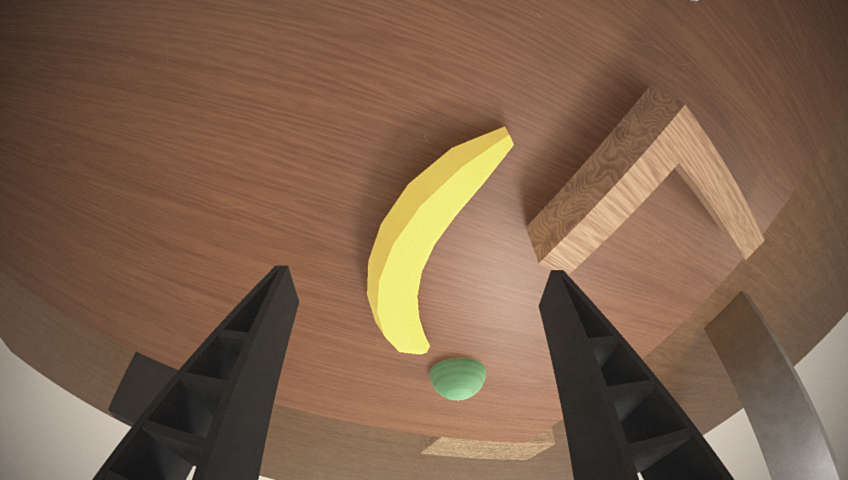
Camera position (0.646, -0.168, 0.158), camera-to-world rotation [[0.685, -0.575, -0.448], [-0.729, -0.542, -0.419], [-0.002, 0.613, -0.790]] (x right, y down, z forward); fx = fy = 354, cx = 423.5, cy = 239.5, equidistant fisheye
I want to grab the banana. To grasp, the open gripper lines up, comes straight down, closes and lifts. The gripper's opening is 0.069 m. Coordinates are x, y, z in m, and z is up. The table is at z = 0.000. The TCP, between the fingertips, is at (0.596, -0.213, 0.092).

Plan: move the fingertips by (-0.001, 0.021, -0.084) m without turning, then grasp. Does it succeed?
No
